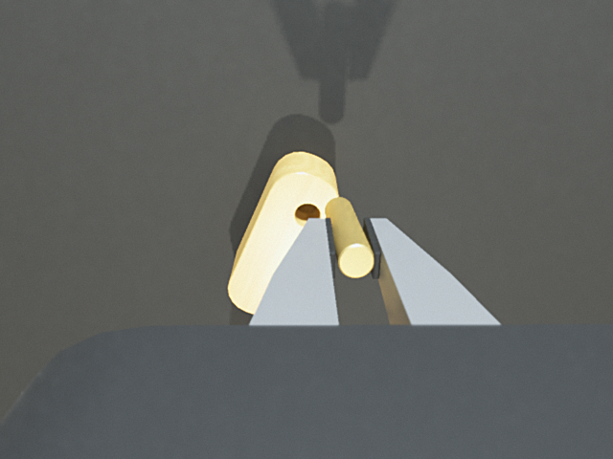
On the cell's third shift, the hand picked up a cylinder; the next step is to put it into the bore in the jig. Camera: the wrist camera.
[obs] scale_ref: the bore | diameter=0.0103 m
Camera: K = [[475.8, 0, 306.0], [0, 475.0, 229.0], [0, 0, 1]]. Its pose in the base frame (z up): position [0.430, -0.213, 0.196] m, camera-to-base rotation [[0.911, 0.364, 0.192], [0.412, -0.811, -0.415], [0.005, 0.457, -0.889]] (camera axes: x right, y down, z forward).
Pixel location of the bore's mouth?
(307, 215)

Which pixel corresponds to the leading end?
(338, 210)

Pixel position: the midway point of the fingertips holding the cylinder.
(346, 229)

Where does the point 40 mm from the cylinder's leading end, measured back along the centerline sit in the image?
(353, 253)

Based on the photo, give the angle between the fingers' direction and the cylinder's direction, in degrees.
4 degrees

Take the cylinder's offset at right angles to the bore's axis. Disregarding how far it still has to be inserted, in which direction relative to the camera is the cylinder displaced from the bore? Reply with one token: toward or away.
toward

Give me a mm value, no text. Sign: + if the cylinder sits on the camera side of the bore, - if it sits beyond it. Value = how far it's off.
8

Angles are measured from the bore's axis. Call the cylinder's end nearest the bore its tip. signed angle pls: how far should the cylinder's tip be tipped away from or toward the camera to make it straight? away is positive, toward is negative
-6°

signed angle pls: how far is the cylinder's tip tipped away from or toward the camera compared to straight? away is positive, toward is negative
+6°

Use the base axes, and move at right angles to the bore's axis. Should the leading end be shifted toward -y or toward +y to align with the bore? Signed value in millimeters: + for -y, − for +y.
13

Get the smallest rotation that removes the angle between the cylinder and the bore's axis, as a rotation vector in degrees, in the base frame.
[7, 1, 0]

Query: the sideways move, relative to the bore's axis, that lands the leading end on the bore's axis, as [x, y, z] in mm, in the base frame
[-6.4, -12.6, 0.0]

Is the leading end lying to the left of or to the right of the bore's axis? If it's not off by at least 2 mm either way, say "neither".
Right

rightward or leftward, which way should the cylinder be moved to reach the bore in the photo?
leftward

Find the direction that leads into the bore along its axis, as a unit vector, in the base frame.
[0.00, 0.00, -1.00]
